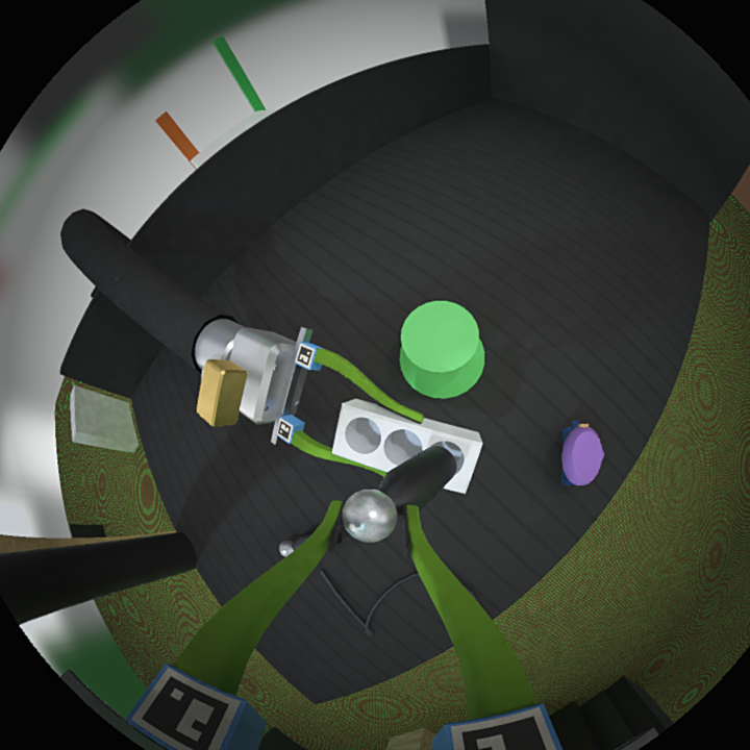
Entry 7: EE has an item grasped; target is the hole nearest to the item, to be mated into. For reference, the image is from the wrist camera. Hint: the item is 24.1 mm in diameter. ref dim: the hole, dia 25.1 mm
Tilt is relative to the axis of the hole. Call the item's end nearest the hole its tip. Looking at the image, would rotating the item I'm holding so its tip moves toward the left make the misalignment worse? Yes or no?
No
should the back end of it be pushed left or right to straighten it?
right
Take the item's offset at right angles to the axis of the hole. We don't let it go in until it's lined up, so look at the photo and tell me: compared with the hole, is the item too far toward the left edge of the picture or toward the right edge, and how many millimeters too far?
Toward the left edge, 3.5 mm
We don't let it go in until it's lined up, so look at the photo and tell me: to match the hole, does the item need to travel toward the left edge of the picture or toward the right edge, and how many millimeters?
Toward the right edge, 3.5 mm
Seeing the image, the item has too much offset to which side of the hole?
The left
